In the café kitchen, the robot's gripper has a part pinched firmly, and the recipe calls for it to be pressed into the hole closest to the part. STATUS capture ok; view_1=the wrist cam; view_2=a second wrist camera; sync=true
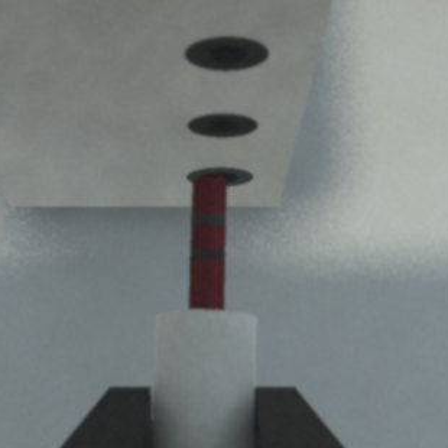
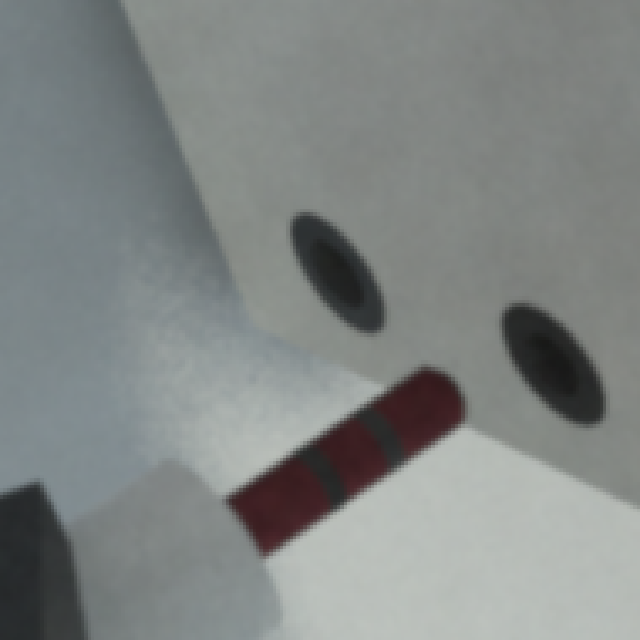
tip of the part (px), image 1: (209, 177)
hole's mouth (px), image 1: (222, 125)
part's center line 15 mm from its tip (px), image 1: (205, 327)
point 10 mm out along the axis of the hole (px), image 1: (223, 222)
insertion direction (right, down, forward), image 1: [0.00, -0.95, 0.32]
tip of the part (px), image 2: (449, 390)
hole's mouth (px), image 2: (553, 364)
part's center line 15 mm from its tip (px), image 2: (201, 557)
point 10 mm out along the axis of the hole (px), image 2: (396, 479)
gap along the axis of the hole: 5.0 mm
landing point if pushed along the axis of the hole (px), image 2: (526, 335)
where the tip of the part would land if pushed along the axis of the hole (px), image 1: (209, 130)
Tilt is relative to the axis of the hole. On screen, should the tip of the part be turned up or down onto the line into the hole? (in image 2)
up
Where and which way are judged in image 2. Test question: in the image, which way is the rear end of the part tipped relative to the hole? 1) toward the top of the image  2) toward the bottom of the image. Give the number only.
1
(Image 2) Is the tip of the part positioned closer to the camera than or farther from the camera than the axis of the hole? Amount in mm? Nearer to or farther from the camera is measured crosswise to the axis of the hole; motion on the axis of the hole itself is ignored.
0.3 mm farther
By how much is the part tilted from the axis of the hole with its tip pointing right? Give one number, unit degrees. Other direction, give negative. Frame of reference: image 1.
+2
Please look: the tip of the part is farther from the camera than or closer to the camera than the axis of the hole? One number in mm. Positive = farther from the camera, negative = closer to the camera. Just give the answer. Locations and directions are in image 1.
+1.4
